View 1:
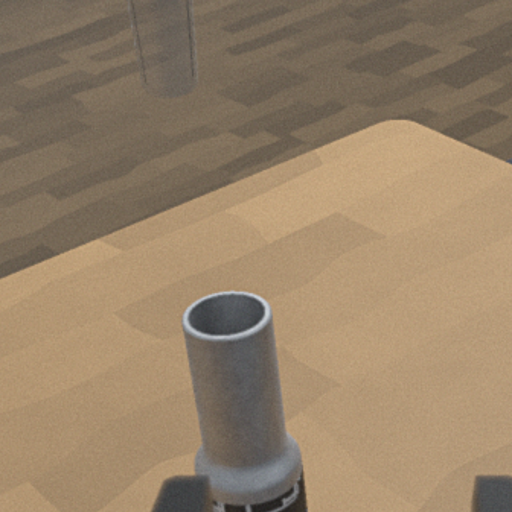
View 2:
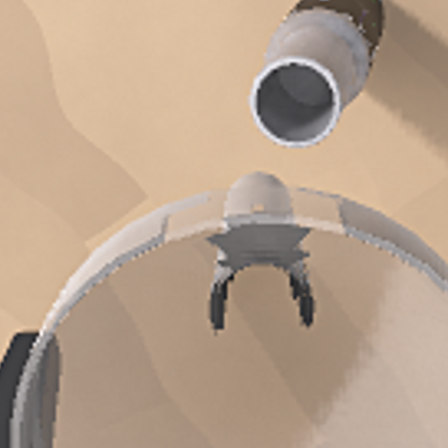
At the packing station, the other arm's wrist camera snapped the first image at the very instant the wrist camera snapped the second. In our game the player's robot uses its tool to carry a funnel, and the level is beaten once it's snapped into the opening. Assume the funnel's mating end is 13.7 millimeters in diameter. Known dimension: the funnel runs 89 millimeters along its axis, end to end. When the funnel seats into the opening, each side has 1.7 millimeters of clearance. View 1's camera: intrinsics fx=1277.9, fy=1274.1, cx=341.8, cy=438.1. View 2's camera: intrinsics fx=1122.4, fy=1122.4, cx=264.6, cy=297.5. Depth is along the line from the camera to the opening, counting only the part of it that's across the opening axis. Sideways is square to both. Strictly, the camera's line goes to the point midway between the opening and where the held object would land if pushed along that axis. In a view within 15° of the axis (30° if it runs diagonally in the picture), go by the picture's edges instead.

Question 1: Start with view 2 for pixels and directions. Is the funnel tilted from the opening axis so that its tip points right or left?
Left

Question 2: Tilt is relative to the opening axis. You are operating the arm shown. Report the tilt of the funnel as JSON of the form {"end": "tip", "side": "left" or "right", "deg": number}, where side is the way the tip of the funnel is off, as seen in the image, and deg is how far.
{"end": "tip", "side": "left", "deg": 7}

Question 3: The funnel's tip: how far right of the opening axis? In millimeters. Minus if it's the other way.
3

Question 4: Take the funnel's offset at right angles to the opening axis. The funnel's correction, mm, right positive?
-3 mm

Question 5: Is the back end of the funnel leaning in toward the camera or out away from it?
toward

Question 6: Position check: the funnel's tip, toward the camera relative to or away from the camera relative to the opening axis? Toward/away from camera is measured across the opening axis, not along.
Away
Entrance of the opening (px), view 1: [226, 314]
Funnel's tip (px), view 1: [169, 82]
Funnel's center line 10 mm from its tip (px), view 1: [164, 35]
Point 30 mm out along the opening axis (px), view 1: [208, 190]
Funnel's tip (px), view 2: [258, 203]
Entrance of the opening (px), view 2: [294, 103]
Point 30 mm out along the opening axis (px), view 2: [274, 140]
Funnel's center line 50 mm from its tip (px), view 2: [261, 310]
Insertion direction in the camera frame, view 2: [0.15, -0.39, 0.91]
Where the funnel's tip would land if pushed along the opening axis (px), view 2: [298, 123]
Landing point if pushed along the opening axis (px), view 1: [206, 318]

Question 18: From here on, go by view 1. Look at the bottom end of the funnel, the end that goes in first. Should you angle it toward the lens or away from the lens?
toward

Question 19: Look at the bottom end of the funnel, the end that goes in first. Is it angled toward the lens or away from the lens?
away
